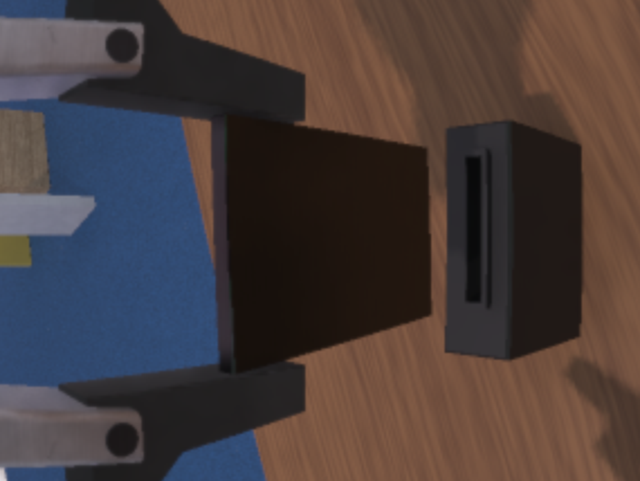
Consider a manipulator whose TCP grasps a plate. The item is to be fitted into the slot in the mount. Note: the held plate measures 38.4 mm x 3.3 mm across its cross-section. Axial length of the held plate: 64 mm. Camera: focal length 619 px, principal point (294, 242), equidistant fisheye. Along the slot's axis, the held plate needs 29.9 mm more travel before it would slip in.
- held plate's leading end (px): (424, 231)
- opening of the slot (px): (473, 229)
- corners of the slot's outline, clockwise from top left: (465, 156), (480, 155), (480, 302), (465, 301)
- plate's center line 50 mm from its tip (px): (282, 241)
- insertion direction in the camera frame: [0.74, 0.00, 0.67]
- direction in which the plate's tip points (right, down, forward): [0.63, -0.04, 0.77]
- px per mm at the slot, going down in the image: 3.7
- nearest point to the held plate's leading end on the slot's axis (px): (407, 226)
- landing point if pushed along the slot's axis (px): (489, 233)
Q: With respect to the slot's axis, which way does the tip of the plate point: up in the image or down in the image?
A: up
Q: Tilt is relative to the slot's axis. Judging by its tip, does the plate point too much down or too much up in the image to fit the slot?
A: up
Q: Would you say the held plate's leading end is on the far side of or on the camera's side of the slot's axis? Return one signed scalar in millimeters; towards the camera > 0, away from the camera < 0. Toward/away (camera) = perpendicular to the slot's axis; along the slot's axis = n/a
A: 4.9
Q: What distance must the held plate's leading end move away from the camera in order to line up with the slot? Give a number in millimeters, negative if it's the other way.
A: 4.9
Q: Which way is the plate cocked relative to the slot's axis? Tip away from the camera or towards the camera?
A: away
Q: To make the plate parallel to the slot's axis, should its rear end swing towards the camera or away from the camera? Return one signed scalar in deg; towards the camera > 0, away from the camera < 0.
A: -9
